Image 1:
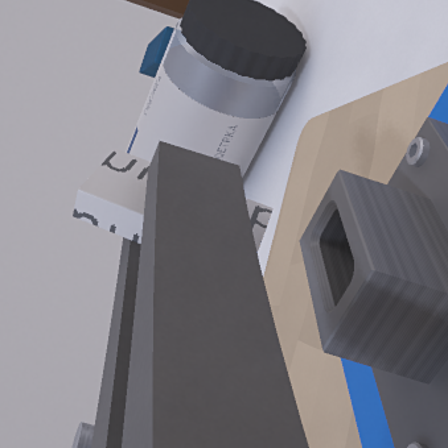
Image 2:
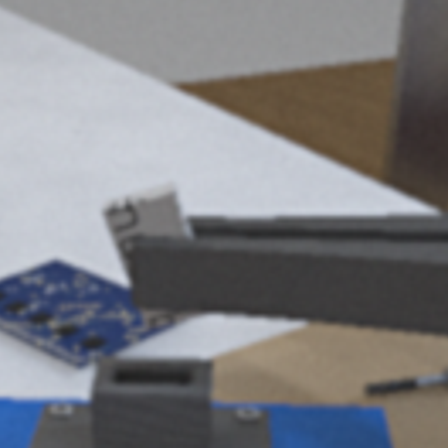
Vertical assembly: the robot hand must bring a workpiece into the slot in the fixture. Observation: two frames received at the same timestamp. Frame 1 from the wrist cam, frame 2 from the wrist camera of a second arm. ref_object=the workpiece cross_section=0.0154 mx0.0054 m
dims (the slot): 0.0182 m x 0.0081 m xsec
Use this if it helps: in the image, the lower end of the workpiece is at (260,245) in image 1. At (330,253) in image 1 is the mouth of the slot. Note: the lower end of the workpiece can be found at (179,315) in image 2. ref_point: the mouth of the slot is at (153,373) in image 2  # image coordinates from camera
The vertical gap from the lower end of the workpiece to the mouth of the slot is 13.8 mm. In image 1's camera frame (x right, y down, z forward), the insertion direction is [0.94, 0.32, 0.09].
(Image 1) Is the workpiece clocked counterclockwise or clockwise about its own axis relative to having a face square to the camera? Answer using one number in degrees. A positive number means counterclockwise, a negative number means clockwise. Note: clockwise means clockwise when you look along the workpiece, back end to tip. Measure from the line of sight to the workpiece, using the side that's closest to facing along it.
-34
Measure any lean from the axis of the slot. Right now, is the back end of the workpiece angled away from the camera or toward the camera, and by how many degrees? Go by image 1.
Away from the camera, 18 degrees
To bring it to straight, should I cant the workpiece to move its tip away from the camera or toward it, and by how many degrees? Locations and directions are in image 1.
Tip away from the camera, 18°
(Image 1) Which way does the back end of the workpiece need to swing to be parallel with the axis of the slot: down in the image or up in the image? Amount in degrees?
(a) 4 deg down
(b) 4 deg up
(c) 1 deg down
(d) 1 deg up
a
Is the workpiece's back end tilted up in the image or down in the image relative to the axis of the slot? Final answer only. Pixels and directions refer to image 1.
up
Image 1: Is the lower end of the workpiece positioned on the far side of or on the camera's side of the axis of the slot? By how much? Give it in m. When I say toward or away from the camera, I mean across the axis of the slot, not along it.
camera's side, 0.006 m
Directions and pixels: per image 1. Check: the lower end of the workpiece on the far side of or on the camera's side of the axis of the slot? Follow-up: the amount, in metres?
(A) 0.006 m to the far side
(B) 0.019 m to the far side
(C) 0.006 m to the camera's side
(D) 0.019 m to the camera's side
C
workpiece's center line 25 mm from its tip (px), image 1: (114,188)
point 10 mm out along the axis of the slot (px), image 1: (274,235)
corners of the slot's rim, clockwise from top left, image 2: (116,364), (193,366), (191,383), (111,381)
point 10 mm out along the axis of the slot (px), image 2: (152,333)
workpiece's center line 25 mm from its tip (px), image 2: (143,212)
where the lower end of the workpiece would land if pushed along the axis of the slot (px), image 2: (180,371)
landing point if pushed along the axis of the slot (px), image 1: (341,271)
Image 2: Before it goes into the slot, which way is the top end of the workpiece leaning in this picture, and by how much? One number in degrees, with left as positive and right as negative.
17°
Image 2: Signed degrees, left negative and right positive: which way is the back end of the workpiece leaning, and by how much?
-17°
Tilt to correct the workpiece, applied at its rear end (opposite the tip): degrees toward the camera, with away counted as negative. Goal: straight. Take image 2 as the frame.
-6°
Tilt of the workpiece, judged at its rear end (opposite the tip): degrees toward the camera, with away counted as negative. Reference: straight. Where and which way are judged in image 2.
6°
